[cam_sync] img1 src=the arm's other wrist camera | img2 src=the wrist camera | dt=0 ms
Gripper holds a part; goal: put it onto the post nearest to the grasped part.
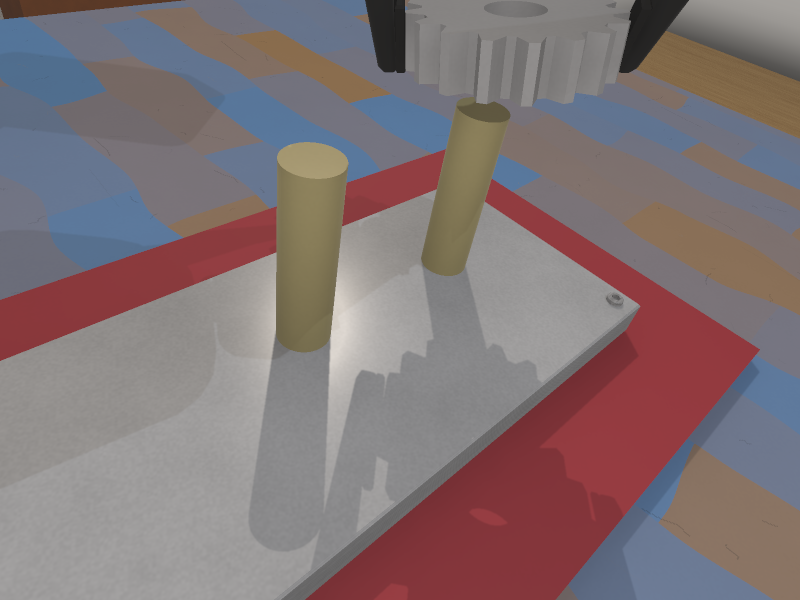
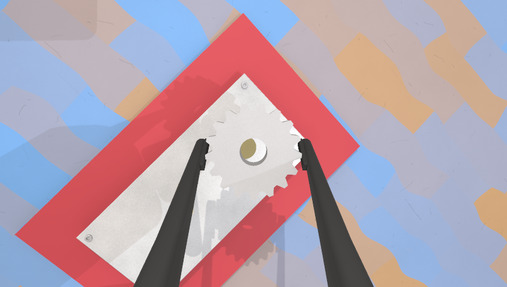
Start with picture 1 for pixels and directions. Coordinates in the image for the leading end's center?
(509, 65)
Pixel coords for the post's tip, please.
(483, 109)
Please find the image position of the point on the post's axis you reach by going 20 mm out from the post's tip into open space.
(508, 13)
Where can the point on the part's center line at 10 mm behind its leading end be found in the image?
(515, 13)
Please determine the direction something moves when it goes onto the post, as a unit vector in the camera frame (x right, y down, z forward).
[-0.16, 0.72, 0.67]
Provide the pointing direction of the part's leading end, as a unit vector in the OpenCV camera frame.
[0.00, 0.76, 0.65]
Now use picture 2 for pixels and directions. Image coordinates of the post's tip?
(244, 147)
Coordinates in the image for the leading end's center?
(253, 149)
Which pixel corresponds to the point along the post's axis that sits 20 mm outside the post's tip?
(250, 153)
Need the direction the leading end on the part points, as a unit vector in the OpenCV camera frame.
[0.00, -0.08, 1.00]
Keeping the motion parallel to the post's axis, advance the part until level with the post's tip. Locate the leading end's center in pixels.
(250, 146)
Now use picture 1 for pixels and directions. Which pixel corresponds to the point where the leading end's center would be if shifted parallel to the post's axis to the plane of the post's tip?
(496, 111)
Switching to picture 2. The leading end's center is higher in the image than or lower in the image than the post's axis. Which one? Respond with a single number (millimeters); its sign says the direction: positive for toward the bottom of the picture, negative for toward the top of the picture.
-0.3
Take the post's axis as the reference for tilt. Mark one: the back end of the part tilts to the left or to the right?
left
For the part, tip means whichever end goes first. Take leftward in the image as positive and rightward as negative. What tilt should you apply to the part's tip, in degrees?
9°
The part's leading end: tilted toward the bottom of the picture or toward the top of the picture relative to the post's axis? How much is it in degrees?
2° down
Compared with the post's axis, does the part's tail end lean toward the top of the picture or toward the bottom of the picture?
Up
